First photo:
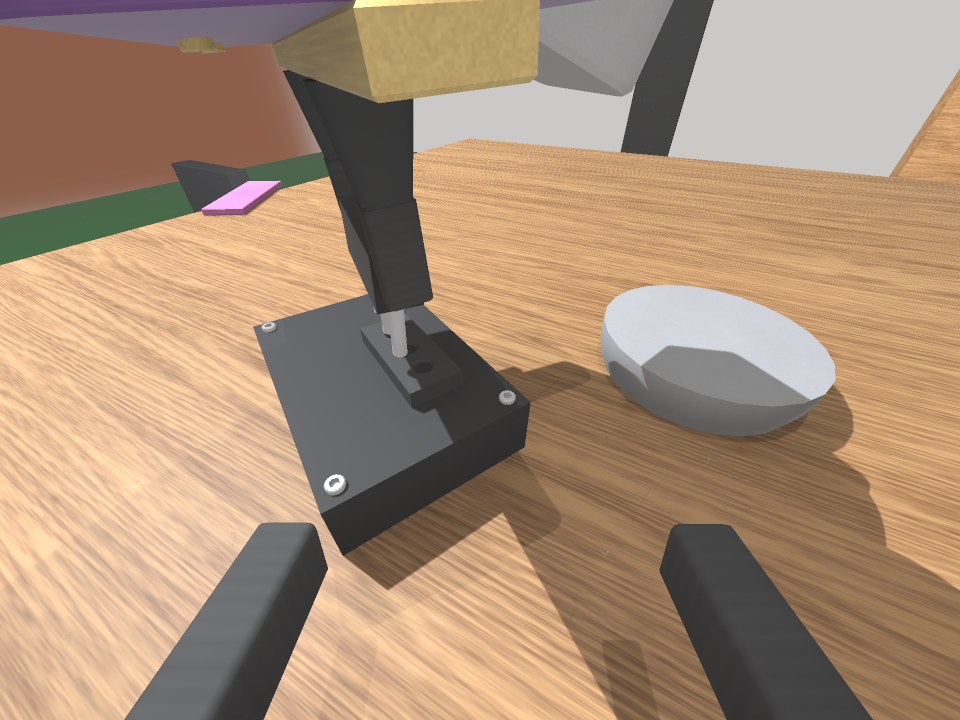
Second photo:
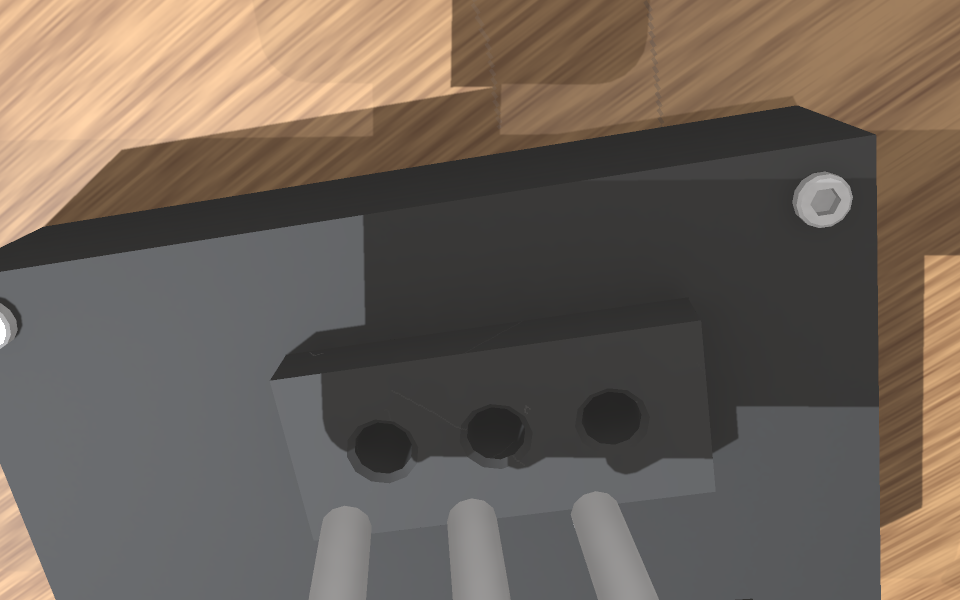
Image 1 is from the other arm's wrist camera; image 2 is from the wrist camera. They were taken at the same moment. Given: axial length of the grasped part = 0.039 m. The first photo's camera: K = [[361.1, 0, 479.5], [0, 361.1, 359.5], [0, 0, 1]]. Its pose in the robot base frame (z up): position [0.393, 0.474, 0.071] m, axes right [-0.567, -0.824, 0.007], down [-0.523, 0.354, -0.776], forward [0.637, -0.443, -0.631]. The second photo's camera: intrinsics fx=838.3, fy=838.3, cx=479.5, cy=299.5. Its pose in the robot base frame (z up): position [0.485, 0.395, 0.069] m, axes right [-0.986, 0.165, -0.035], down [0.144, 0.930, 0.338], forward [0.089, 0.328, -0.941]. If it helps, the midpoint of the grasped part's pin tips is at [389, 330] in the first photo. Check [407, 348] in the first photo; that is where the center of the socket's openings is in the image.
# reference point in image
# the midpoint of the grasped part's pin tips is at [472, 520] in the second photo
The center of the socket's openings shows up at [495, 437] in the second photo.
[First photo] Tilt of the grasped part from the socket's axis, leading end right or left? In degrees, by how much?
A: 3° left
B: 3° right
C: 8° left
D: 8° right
A
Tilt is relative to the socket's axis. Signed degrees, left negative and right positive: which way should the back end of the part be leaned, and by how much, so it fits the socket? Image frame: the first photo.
-3°
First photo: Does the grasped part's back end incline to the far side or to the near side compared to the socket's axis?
near side
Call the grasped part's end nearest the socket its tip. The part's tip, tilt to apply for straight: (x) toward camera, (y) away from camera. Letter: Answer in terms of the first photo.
x
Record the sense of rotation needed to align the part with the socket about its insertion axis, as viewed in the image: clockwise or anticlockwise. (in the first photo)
anticlockwise
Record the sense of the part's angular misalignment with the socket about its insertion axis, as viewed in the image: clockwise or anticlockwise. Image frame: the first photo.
clockwise
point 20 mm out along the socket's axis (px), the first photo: [400, 299]
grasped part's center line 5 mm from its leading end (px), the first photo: [388, 318]
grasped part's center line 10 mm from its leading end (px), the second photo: [480, 586]
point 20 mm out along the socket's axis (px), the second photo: [491, 558]
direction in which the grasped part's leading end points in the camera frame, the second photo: [-0.08, -0.31, 0.95]
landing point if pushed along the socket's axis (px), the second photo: [475, 476]
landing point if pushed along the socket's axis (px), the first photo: [393, 348]
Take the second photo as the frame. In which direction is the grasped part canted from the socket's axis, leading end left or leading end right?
left
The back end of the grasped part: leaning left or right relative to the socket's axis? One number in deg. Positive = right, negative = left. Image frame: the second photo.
6
